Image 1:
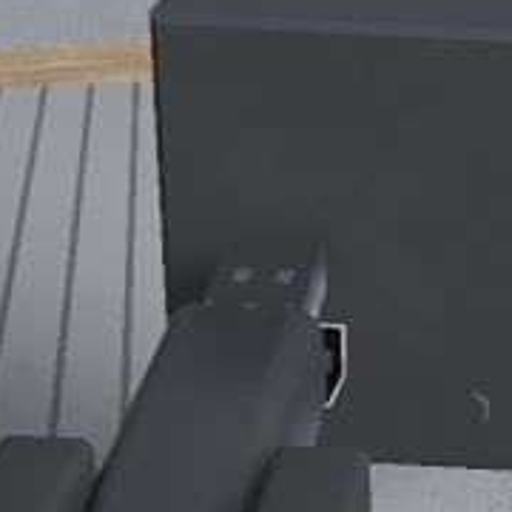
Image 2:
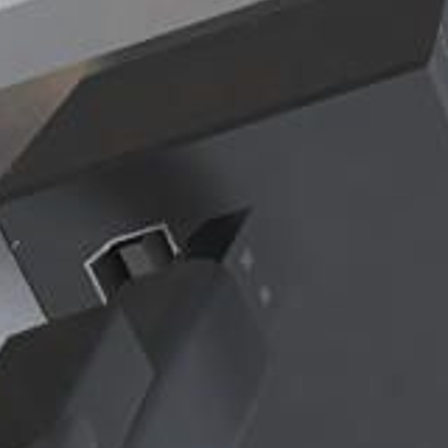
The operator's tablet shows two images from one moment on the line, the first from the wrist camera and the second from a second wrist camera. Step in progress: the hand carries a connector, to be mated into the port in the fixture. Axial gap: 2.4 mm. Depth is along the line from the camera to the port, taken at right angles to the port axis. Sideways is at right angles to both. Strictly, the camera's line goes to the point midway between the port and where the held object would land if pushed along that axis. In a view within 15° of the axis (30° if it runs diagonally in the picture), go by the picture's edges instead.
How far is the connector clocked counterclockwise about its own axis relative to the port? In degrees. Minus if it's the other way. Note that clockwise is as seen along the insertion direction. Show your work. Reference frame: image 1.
Across its tip, its midline runs from [233, 275] to [326, 278]
Matched to the port, that would run from [233, 274] to [326, 279]
So it's rolled about 1° counterclockwise
Final answer: 1
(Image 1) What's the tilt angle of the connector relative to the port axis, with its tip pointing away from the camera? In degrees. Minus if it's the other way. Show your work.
Tip at [279, 276]
20 mm back along its center line: [226, 420]
If it were straight, that would be at [224, 402]
The difference has a component of 16.8 px farther from the camera
At about 11.44 px/mm, that's 16.8 / 11.44 = 1.5 mm
Its tail end leans asin(1.5 / 20) = 4° that way, so its tip points closer to the camera
Final answer: -4
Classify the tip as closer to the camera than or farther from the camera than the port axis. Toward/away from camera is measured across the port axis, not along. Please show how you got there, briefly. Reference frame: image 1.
Image 1: tip at [279, 276], port at [294, 363]
Image 2: tip at [235, 255], port at [142, 280]
Let g be the gap along the axis, d the offset away from image 1's camera, and s the offset to the right in image 1
s ≈ -4.0 mm
In image 1 it looks -6.5 mm out along the axis: 0.54 g + 0.84 d + 0.02 s = -6.5
In image 2 it looks 6.1 mm across the axis (right is positive): -0.88 d + 0.48 s = 6.1
Solving: g = 2.3 mm, d = -9.1 mm
Final answer: Closer
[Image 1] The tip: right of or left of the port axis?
Left
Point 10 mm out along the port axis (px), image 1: [271, 425]
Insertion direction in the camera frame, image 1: [0.04, -0.36, 0.93]
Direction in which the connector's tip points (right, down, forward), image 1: [0.04, -0.44, 0.90]
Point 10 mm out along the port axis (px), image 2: [111, 337]
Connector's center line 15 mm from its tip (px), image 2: [183, 349]
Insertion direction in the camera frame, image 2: [0.04, -0.36, 0.93]
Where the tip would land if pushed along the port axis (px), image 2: [241, 242]
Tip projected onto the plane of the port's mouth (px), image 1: [285, 264]
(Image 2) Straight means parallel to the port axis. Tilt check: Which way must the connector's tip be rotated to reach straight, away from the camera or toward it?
The tip must be rotated 3° away from the camera.
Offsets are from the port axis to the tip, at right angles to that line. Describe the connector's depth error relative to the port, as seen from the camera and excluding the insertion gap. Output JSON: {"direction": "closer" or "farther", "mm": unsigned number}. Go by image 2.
{"direction": "closer", "mm": 7.6}
